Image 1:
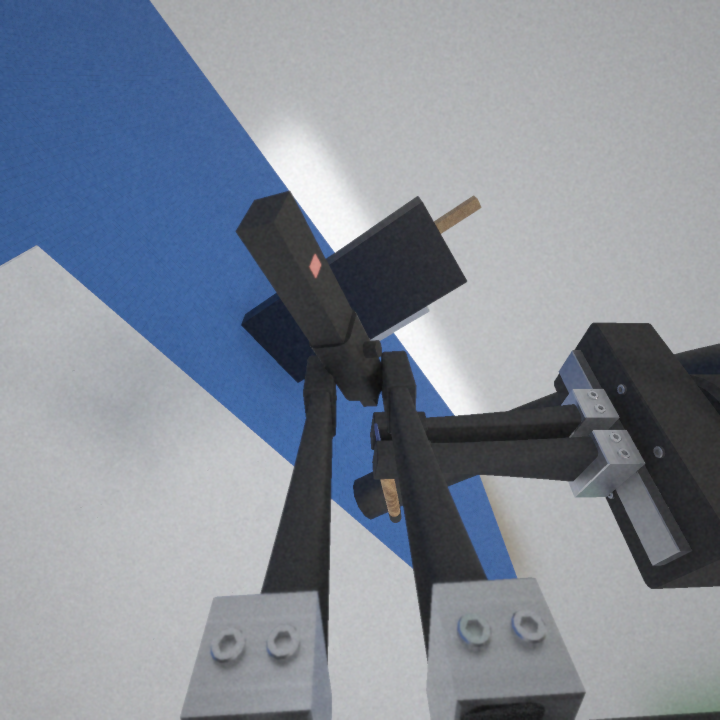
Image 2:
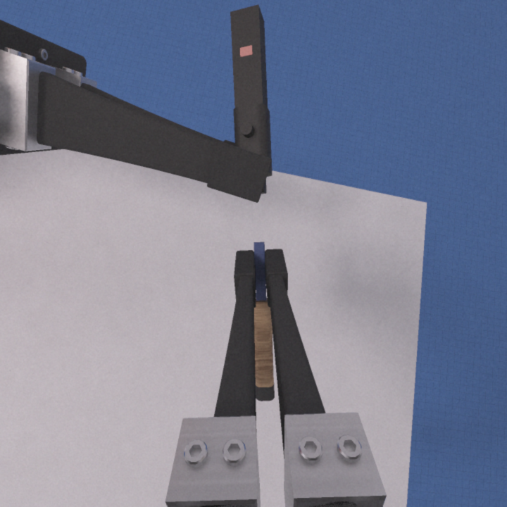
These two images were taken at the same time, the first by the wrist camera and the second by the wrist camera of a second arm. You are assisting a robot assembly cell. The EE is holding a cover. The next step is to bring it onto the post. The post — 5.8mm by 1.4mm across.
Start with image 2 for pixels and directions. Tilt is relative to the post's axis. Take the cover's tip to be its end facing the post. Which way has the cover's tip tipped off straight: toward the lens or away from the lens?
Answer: Toward the lens, by 12°.
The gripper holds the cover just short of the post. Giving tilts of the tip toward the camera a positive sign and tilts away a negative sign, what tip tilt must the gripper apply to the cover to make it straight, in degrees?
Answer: -12°
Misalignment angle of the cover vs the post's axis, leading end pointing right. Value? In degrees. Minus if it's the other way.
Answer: 0
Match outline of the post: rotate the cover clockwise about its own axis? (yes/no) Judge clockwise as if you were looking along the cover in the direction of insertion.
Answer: No
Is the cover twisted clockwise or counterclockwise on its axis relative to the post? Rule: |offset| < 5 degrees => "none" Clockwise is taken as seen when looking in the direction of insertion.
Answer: Clockwise
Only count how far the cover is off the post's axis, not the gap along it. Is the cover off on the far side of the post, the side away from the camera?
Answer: No
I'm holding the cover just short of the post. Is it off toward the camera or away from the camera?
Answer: It's off toward the camera.
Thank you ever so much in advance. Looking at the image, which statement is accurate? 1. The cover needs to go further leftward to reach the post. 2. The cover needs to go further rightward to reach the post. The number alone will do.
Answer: 2
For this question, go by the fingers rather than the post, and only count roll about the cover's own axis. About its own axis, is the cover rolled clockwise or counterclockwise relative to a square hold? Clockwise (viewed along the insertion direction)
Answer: Clockwise
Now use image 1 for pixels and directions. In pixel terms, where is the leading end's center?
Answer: (372, 395)
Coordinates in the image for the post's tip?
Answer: (376, 428)
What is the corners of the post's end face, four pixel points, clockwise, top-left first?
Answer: (374, 423), (377, 423), (378, 434), (375, 434)
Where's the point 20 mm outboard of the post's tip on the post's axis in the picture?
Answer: (370, 402)
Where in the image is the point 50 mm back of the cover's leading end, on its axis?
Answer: (320, 308)
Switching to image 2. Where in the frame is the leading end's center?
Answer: (255, 193)
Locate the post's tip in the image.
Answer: (259, 242)
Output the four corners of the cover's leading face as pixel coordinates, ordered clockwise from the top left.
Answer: (243, 193), (264, 192), (266, 193), (247, 195)
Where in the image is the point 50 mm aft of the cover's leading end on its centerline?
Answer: (250, 91)
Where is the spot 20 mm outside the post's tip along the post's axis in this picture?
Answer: (257, 204)
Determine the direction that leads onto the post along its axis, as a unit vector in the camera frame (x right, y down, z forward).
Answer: [0.04, 0.96, 0.27]
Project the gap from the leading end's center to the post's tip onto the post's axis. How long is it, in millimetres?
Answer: 25.8 mm
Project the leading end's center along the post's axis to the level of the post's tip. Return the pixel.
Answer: (257, 243)
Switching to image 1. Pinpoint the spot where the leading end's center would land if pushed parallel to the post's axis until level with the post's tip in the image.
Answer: (379, 430)
